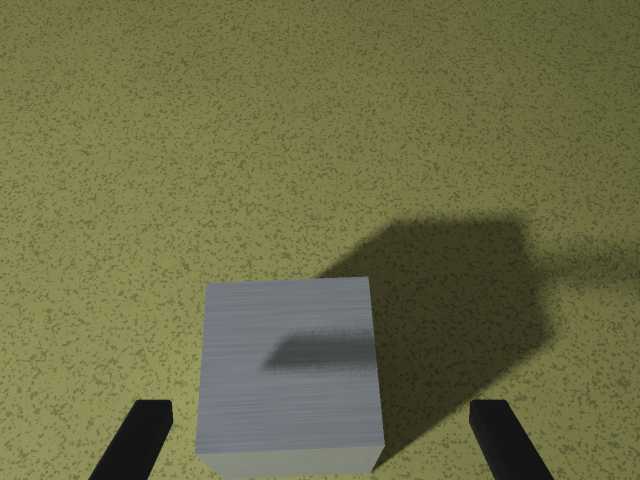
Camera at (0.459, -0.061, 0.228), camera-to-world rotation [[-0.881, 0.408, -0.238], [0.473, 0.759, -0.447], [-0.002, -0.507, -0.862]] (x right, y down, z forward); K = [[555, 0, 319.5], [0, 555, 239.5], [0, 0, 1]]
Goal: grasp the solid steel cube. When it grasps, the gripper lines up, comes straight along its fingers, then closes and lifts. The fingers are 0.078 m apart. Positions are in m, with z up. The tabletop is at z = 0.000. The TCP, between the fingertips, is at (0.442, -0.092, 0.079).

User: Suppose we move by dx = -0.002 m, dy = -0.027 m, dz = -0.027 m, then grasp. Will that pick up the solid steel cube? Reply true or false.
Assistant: true

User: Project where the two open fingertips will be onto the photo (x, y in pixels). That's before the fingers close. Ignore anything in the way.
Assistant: (168, 355) and (405, 355)

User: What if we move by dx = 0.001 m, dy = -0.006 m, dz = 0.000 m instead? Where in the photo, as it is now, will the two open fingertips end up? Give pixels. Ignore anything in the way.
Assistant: (160, 393) and (452, 393)

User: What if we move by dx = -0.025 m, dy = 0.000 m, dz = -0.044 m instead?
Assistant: (272, 406) and (500, 406)
